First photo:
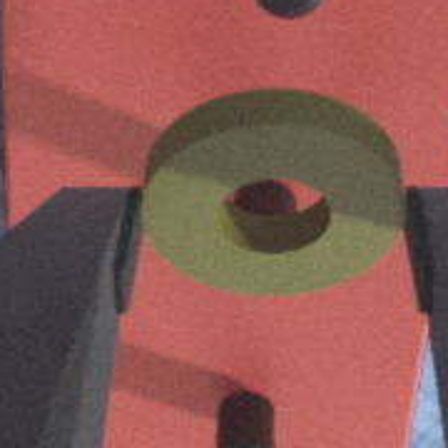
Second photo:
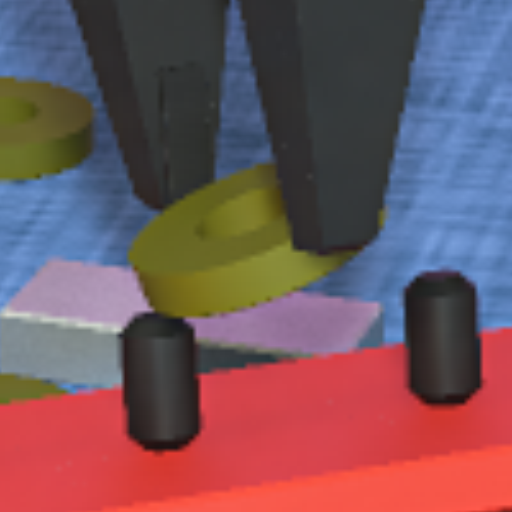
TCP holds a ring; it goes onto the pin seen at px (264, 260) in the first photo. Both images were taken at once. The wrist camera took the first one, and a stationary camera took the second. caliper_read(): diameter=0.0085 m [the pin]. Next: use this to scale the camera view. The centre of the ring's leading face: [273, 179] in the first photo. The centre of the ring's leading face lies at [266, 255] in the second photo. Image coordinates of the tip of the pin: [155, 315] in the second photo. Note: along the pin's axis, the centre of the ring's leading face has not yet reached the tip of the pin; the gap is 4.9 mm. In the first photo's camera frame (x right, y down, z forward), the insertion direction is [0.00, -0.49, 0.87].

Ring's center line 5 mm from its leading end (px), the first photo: [273, 213]
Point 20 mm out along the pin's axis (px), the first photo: [263, 360]
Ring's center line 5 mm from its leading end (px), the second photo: [250, 216]
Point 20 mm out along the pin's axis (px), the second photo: [142, 137]
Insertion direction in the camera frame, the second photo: [0.08, 0.98, 0.19]
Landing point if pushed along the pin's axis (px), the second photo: [269, 298]
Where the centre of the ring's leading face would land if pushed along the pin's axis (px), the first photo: [273, 159]
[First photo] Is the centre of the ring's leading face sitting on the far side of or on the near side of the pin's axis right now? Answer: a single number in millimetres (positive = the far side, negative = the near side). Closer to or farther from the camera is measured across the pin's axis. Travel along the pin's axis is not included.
-13.7
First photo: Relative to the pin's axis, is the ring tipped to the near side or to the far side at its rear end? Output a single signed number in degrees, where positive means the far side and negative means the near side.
20
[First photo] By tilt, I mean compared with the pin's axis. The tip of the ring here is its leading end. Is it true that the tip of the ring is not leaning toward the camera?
No
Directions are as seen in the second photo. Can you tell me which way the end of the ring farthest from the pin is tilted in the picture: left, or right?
Left
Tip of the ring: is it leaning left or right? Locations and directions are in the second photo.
Right.
